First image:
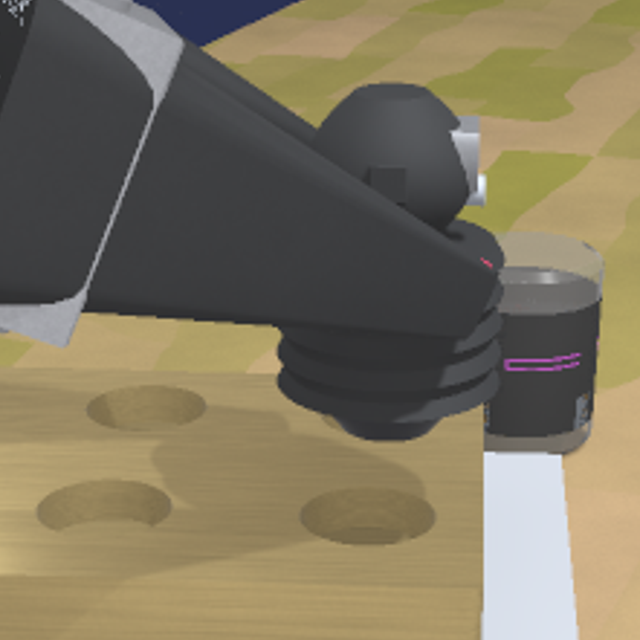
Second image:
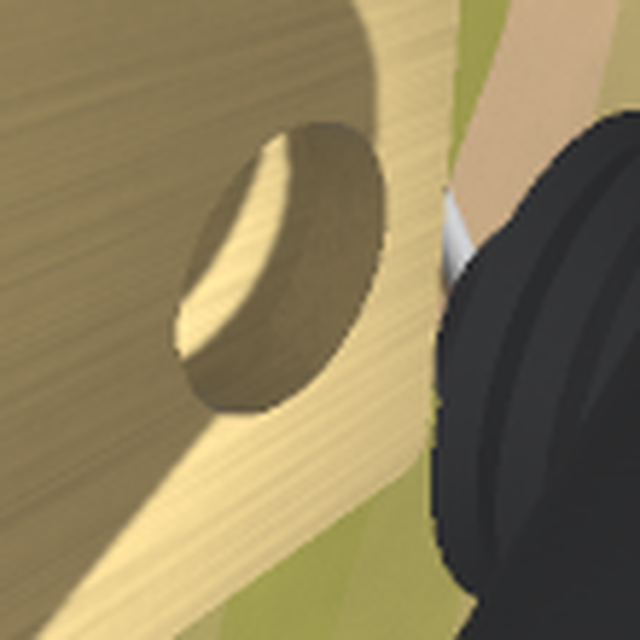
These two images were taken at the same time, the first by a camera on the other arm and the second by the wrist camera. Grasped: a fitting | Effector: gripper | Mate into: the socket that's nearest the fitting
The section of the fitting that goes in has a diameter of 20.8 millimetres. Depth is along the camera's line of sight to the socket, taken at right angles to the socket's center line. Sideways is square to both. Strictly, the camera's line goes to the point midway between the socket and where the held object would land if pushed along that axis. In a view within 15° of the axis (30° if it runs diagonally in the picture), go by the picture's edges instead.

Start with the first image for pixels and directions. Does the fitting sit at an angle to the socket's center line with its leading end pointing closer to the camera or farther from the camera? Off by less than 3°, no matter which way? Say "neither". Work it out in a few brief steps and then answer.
If it were straight, the fitting would be seen about 67° from end-on
It's seen about 67° from end-on
Its tail end leans 67 - 67 = 0°
So: neither
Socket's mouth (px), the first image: (367, 515)
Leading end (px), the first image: (387, 423)
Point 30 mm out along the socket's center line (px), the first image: (369, 328)
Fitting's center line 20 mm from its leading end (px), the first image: (389, 294)
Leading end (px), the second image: (495, 319)
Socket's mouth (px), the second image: (291, 267)
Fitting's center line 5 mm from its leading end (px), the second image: (557, 340)
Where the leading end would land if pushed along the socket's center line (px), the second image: (318, 258)
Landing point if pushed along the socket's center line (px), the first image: (386, 517)
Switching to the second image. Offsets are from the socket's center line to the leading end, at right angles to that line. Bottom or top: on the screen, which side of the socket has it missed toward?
top
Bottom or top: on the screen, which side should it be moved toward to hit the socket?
bottom
